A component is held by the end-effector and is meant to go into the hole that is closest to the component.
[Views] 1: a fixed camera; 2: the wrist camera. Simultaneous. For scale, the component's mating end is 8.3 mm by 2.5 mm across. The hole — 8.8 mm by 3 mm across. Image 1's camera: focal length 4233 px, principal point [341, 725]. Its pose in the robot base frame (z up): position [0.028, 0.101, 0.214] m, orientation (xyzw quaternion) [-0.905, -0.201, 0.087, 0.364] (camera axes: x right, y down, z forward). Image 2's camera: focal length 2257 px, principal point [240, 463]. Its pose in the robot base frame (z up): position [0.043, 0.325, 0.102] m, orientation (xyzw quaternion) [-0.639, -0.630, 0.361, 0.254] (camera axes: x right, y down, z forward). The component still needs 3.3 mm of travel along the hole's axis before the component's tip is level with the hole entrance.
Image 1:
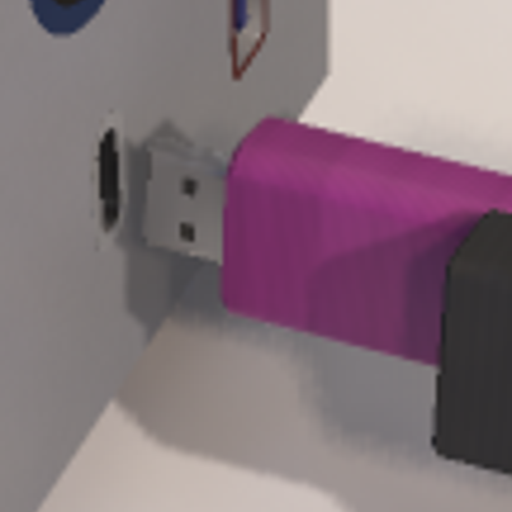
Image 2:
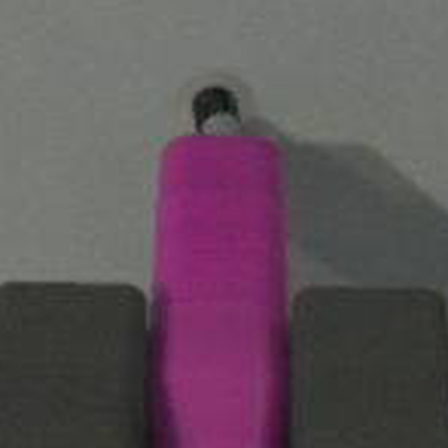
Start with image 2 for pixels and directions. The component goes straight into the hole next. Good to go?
Not yet. Roll the component 9° counterclockwise, as seen from its rear end. Then guide it straight in.
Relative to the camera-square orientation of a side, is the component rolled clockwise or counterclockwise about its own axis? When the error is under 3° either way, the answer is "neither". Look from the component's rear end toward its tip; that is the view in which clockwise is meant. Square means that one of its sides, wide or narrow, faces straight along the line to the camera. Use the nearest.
neither
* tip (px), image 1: [151, 190]
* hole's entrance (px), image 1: [108, 180]
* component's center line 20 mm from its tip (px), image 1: [417, 257]
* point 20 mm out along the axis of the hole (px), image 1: [372, 247]
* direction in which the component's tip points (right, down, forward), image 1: [-0.93, -0.27, 0.27]
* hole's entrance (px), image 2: [221, 142]
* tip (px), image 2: [221, 166]
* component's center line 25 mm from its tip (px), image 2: [217, 387]
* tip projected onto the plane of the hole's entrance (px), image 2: [221, 141]
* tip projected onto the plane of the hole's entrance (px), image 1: [109, 179]
